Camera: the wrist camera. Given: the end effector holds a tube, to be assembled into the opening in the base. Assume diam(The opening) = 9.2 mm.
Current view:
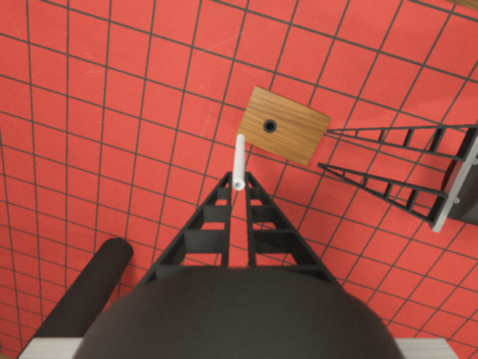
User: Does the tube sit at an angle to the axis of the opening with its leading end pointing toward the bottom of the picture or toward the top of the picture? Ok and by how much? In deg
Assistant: Up, 3°
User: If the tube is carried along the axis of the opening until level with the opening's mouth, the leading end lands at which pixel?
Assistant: [245, 127]
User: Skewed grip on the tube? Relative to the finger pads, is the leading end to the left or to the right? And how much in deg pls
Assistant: Right, 1°
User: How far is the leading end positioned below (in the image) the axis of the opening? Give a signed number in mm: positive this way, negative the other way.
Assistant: 1.7
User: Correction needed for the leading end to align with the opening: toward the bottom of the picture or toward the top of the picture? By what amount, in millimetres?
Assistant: Up, 1.7 mm
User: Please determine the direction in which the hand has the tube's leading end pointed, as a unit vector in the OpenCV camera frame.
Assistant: [0.02, -0.42, 0.91]
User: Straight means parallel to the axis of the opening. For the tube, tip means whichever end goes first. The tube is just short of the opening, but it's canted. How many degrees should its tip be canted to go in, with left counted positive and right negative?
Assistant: -5°
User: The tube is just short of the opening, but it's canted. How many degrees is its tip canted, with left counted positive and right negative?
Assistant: +5°
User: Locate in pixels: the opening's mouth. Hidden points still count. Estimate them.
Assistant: [270, 126]
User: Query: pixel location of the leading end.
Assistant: [240, 138]
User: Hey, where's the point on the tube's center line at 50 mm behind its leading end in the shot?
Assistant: [239, 155]
